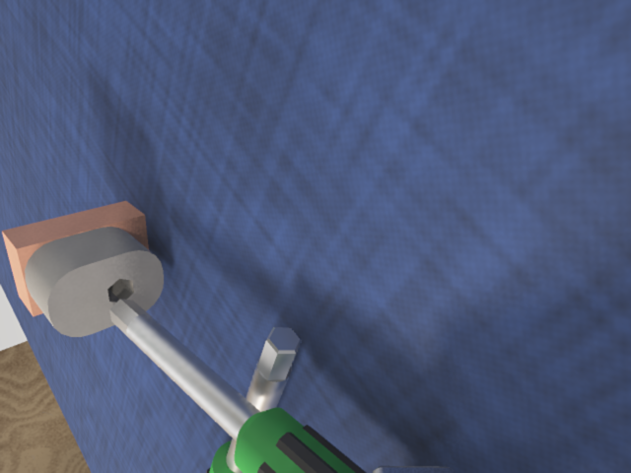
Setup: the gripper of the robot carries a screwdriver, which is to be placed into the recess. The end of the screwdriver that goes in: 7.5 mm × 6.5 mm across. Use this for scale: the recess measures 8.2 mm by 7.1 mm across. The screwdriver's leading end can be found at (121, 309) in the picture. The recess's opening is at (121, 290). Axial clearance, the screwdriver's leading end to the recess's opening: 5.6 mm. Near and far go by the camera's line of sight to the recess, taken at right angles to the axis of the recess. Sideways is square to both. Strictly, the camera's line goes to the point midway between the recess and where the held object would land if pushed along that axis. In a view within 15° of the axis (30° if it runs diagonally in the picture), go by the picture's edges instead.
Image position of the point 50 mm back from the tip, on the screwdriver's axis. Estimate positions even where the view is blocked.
(237, 416)
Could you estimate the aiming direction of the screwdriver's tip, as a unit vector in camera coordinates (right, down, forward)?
[-0.72, -0.37, 0.59]
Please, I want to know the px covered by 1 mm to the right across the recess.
3.8
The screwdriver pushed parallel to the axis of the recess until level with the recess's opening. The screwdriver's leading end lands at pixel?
(112, 300)
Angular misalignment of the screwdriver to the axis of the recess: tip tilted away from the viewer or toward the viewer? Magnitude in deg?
toward, 2 deg
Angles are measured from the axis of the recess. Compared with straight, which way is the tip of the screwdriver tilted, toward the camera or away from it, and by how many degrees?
Toward the camera, 2°
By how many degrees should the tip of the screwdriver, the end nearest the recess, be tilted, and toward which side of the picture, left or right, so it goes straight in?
3° to the right
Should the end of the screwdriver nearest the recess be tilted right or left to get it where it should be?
right
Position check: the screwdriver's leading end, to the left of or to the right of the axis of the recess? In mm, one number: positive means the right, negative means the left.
-3.3
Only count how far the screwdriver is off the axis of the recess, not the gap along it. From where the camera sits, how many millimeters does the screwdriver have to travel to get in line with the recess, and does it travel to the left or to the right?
3.3 mm, to the right
